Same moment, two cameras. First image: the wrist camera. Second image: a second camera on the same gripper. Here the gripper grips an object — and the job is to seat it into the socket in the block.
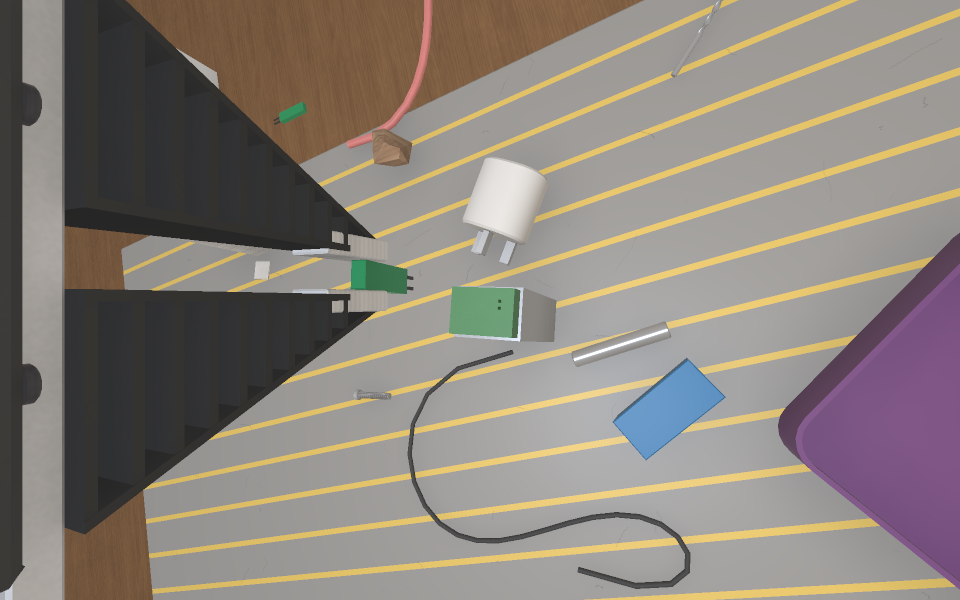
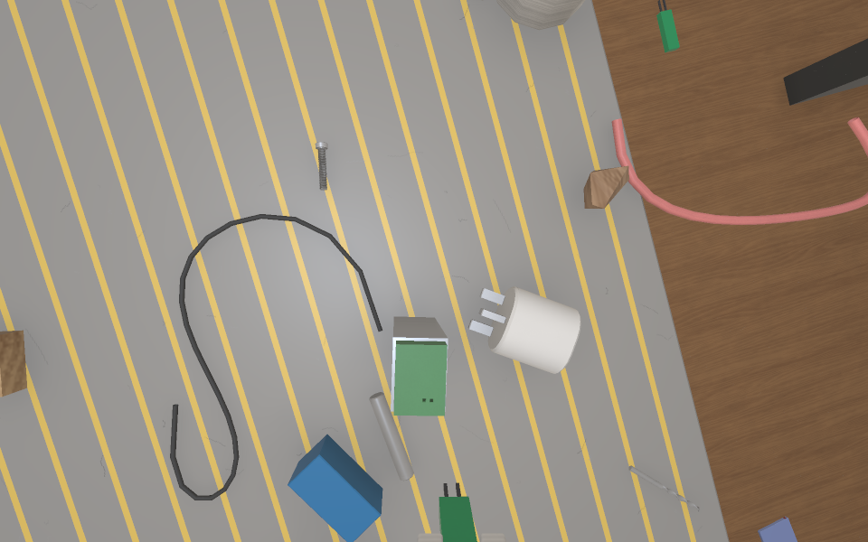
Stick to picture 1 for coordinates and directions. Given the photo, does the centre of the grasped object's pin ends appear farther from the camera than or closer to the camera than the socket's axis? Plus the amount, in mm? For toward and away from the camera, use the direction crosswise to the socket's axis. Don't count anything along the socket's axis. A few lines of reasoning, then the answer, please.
Picture 1: leading end at (412, 283), socket at (499, 304)
Picture 2: leading end at (451, 484), socket at (427, 400)
Let g be the gap along the axis, d the offset away from picture 1's camera, and s the offset downward in picture 1
s ≈ -0.2 mm
In picture 1 it looks 30.5 mm out along the axis: 0.34 g + 0.94 d = 30.5
In picture 2 it looks 24.1 mm out along the axis: 0.33 g - 0.86 d - 0.39 s = 24.1
Solving: g = 81.0 mm, d = 3.1 mm
Final answer: Farther, 3.1 mm
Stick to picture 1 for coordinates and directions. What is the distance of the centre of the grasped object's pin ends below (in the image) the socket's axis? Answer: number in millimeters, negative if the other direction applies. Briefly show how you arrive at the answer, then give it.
Leading end at (412, 283), socket at (499, 304)
Gap along the axis ≈ 81.1 mm
Pushed straight in, it lands at (494, 303)
Its miss has a component of 0.4 px up in the image
Scale that way ≈ 2.02 px/mm
Offset = 0.4 / 2.02 = 0.2 mm
Final answer: -0.2
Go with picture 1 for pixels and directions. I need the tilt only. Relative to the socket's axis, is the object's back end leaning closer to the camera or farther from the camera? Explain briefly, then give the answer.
If it were straight, the object would be seen about 31° from end-on
It's seen about 25° from end-on
Its back end leans 31 - 25 = 6° closer to the camera, so its leading end points farther from the camera
Final answer: Closer
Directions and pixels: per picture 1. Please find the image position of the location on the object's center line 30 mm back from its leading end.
(366, 275)
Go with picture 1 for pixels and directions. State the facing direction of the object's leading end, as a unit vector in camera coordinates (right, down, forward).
[0.29, 0.04, 0.96]
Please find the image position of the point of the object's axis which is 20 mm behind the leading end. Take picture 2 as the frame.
(457, 536)
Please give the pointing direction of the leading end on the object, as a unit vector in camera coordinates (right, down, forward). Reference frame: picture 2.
[-0.04, -0.12, 0.99]
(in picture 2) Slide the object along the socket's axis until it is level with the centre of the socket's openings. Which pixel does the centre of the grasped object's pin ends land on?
(429, 394)
